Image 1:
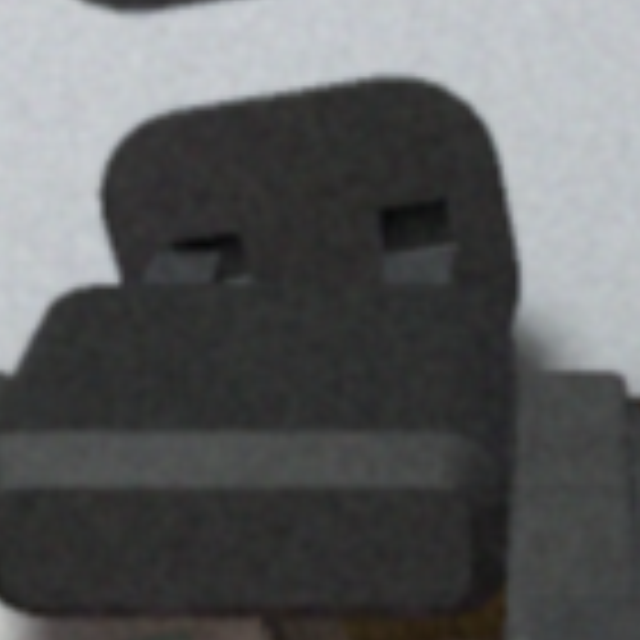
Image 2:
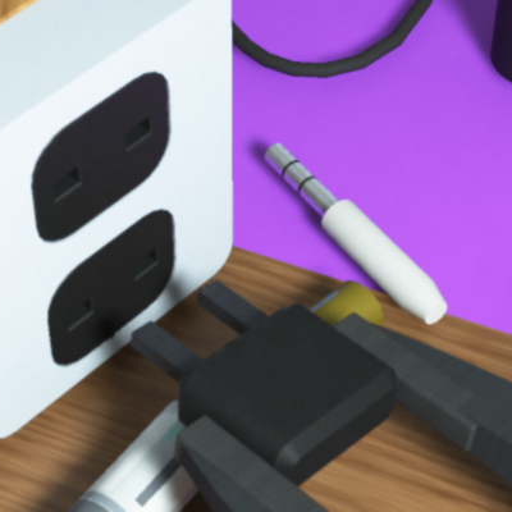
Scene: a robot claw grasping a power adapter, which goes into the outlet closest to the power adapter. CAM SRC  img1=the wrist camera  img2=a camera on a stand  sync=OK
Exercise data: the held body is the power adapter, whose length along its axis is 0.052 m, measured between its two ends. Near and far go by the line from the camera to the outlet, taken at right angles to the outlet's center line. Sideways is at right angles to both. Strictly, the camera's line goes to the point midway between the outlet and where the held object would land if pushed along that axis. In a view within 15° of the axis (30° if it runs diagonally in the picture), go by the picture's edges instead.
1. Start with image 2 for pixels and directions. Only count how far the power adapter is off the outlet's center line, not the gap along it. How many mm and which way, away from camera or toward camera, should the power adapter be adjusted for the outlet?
2.8 mm away from the camera.
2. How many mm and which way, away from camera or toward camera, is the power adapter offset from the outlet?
2.8 mm toward the camera.
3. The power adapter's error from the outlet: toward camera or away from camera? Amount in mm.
Toward camera, 2.8 mm.
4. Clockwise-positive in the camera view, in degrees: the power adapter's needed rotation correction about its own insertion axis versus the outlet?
-10°
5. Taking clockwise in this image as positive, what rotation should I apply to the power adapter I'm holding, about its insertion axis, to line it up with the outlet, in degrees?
-10°
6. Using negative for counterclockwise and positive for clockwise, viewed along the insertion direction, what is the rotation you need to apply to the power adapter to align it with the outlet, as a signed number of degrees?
-10°
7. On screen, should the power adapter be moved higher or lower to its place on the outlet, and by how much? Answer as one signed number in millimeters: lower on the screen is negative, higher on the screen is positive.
-4.1 mm
